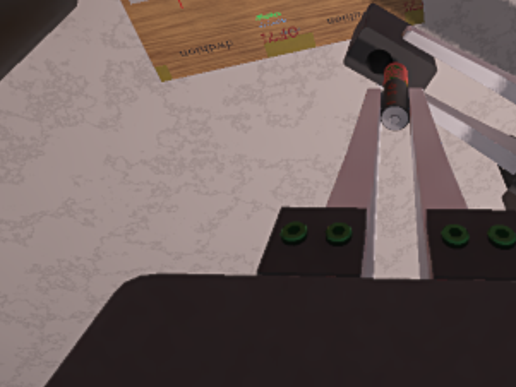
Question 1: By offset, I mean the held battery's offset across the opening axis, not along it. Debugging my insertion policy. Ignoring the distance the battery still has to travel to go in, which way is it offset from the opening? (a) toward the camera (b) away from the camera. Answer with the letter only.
b
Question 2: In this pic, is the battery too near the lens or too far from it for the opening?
Too far
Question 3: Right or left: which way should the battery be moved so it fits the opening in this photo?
left
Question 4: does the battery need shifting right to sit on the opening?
no
